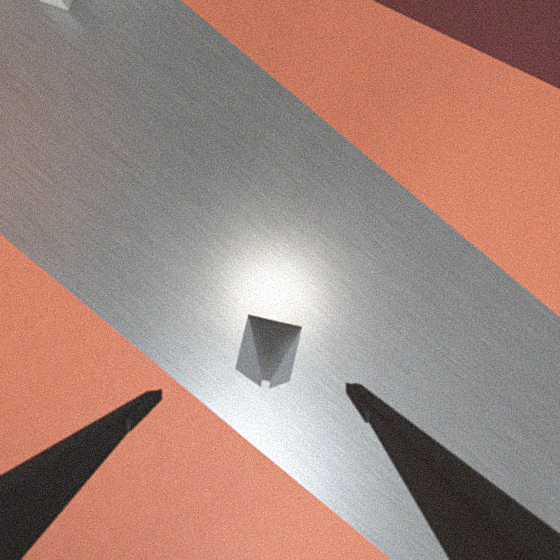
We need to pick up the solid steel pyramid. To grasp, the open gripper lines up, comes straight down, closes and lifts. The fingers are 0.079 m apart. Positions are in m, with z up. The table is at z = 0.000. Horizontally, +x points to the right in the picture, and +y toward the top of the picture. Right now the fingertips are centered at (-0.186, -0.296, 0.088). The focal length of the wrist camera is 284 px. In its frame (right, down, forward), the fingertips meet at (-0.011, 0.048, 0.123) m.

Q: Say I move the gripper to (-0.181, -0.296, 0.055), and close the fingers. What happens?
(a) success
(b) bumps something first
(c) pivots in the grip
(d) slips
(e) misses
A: a
